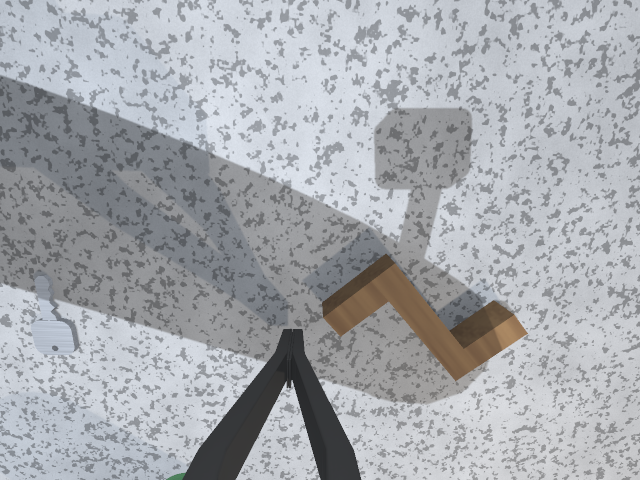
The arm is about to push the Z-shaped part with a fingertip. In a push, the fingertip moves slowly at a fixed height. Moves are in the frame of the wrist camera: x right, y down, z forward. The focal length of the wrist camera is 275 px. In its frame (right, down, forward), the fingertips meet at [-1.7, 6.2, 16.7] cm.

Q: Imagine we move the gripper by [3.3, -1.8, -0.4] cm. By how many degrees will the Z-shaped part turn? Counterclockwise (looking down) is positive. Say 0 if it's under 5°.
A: -11
